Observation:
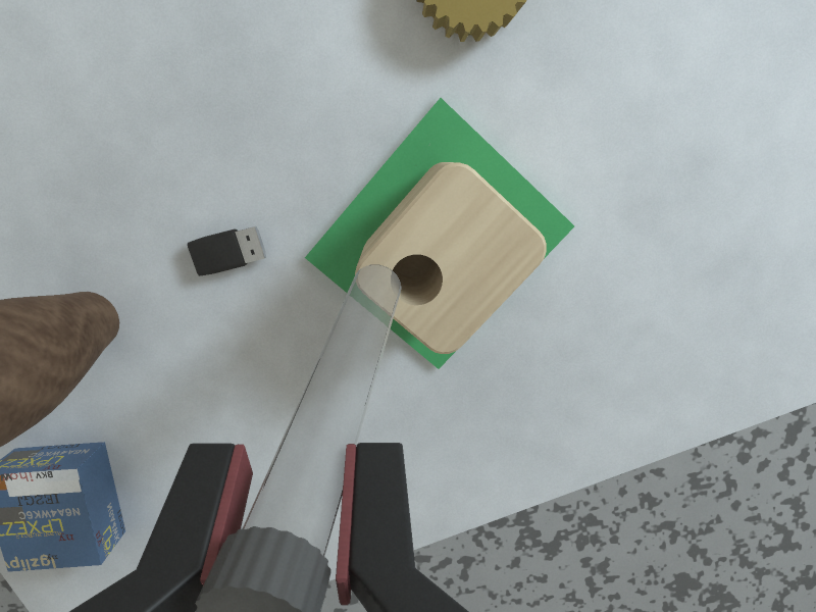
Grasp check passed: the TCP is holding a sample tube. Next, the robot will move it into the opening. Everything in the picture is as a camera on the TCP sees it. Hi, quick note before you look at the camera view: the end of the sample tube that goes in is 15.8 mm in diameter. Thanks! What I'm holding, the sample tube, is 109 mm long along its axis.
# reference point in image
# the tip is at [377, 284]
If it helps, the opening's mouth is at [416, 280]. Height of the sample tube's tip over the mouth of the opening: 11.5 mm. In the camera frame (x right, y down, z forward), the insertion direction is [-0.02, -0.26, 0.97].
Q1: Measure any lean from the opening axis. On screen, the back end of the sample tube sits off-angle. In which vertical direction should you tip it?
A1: Up
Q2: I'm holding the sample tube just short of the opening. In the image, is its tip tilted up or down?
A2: Up
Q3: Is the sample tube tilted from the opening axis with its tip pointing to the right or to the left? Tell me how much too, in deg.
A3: 9 degrees right
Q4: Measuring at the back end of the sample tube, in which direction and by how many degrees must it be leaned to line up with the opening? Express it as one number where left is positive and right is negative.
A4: -9°
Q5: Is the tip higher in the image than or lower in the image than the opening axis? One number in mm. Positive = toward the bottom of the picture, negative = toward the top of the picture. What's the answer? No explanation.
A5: -1.1
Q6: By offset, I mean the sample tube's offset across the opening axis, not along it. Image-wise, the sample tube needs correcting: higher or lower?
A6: Lower
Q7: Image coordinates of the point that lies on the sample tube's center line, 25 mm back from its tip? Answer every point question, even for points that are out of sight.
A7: [361, 327]
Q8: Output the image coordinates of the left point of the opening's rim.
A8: [390, 280]
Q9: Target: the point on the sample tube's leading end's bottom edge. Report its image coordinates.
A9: [379, 302]
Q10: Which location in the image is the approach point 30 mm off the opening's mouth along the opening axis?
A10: [420, 301]
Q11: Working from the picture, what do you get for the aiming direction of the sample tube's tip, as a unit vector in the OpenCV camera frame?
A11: [0.14, -0.53, 0.84]
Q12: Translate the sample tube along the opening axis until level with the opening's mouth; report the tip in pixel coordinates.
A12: [378, 277]
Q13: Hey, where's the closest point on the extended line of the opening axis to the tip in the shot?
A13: [417, 287]
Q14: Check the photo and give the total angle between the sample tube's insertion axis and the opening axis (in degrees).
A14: 20
